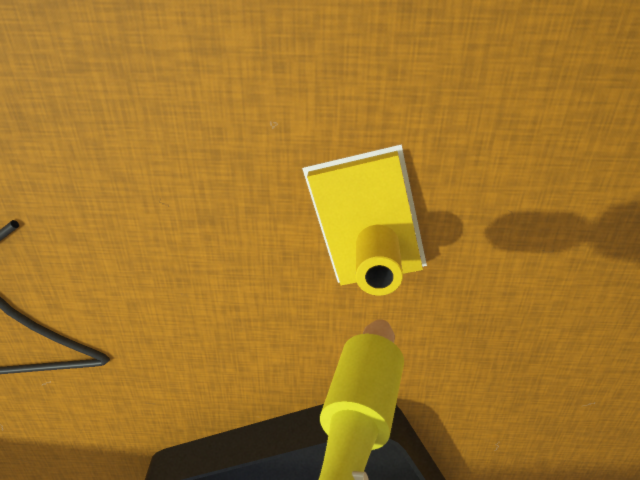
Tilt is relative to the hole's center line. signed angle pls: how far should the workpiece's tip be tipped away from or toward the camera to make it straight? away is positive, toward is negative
+2°
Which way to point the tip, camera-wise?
Away from the camera.
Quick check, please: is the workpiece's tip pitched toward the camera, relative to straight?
Yes
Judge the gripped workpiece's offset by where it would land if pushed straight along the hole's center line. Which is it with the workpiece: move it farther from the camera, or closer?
Move it closer to the camera, 2.5 mm.
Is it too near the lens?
No
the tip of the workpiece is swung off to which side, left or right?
right
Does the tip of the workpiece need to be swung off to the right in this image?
No.
